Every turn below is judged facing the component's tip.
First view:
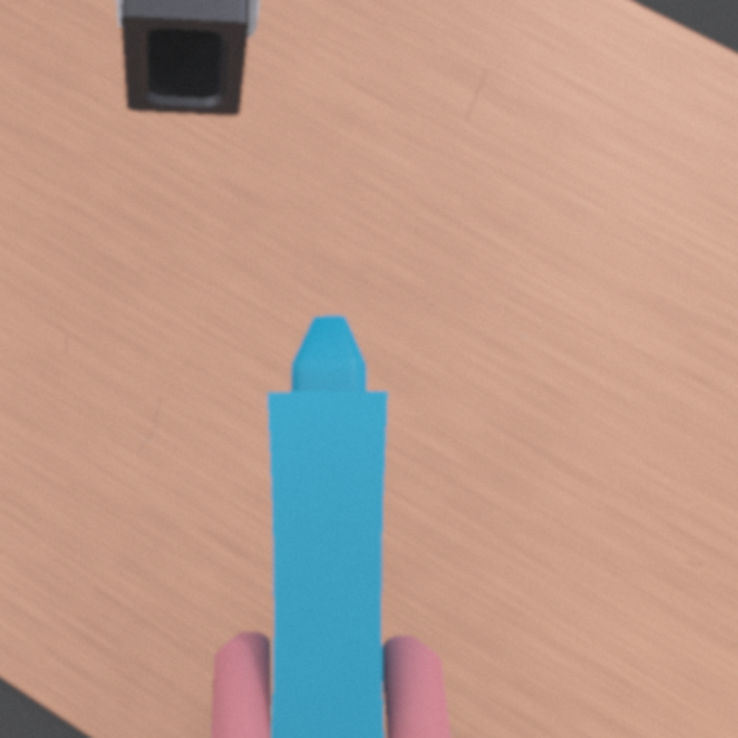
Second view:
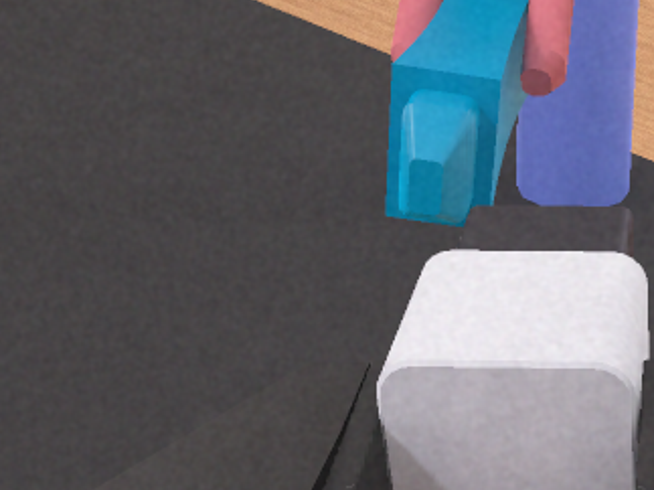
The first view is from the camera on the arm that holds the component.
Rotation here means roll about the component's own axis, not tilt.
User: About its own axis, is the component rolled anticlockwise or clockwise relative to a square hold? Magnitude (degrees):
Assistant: clockwise, 5.8°
